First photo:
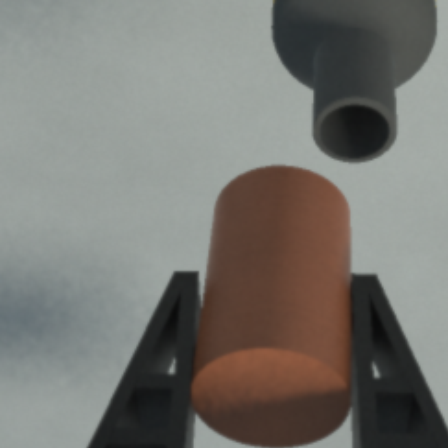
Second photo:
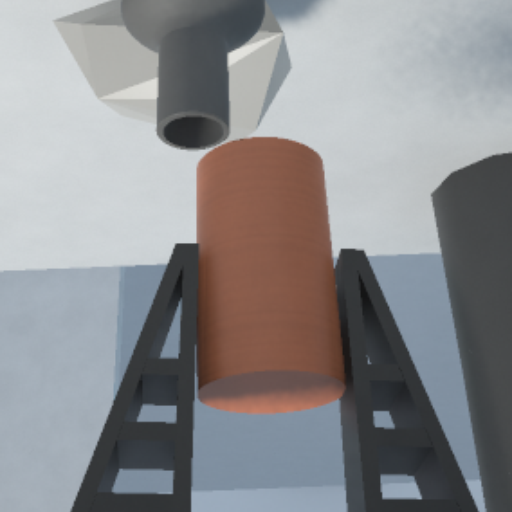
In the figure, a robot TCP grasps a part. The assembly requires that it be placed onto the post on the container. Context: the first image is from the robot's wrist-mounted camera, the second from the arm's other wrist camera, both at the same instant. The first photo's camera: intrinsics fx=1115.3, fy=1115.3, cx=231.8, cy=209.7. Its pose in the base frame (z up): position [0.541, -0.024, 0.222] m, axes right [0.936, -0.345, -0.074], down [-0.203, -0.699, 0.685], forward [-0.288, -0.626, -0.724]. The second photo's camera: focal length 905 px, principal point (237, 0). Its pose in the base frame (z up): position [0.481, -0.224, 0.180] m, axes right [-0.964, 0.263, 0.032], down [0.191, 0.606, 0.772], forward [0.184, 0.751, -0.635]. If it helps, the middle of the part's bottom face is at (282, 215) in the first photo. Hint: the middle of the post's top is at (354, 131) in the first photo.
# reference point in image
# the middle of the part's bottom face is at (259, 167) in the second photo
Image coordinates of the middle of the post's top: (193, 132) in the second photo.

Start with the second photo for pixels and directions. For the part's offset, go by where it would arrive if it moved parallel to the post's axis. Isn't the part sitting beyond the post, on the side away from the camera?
No
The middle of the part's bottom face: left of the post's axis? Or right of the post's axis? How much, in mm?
9 mm right
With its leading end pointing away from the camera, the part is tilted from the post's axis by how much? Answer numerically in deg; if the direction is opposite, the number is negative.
-1
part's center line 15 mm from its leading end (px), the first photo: (276, 302)
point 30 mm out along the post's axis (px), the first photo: (356, 305)
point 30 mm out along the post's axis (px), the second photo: (193, 335)
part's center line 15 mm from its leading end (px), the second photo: (265, 273)
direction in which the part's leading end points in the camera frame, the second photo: [-0.03, -0.78, 0.63]
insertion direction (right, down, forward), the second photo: [-0.03, -0.77, 0.63]
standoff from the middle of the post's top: 9 mm
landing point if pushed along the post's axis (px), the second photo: (256, 109)
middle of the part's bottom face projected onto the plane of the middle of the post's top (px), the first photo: (285, 167)
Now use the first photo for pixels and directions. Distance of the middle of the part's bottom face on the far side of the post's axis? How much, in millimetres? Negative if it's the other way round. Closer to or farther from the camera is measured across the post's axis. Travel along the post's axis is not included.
6
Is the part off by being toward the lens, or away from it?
Away from the lens, 6 mm.
